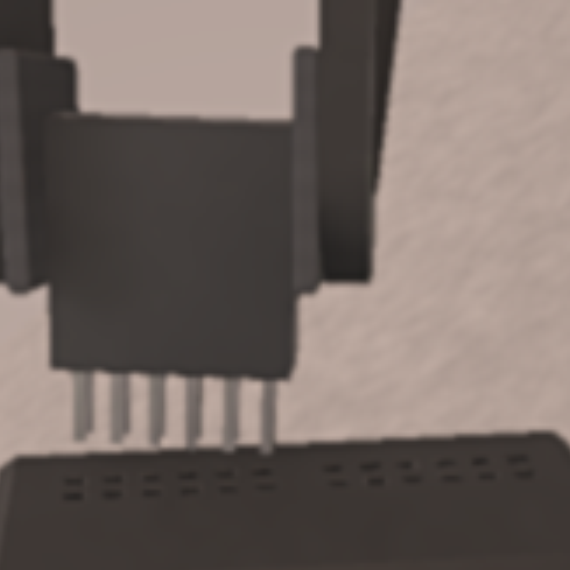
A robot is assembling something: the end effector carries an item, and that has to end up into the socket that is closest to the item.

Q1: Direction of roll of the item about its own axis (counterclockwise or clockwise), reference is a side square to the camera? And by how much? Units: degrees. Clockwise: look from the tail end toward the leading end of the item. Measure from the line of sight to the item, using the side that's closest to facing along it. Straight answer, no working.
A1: Clockwise, 9 degrees

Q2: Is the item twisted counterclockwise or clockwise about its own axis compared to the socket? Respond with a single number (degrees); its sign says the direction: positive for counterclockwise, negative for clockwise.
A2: -10

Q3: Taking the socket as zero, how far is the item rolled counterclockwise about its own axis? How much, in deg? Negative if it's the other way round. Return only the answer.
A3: -10

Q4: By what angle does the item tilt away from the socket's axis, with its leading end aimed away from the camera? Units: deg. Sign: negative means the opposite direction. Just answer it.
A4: -7

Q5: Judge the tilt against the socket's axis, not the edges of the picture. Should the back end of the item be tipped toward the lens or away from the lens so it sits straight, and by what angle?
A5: Toward the lens, 7°

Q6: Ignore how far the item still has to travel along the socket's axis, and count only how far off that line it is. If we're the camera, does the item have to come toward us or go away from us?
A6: toward us

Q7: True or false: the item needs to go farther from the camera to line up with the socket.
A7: False

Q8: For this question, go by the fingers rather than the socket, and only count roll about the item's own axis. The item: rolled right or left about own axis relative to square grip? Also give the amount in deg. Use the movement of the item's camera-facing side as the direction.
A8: 0 degrees

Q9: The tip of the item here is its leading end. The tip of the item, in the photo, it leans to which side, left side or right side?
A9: left

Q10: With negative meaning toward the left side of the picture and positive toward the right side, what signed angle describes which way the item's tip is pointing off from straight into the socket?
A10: -3°

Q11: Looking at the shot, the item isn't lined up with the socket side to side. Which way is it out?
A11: Right

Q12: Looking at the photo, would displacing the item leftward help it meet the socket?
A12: Yes

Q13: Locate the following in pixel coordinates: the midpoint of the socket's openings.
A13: (170, 482)

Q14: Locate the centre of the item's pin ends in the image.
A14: (175, 441)

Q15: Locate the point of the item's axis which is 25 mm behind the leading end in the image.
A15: (177, 167)

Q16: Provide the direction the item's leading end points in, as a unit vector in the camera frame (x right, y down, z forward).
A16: [-0.03, 0.94, 0.35]

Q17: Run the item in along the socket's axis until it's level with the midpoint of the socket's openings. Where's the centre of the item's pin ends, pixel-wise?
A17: (176, 462)

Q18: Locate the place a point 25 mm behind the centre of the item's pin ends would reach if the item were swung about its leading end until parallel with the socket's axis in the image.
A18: (161, 172)
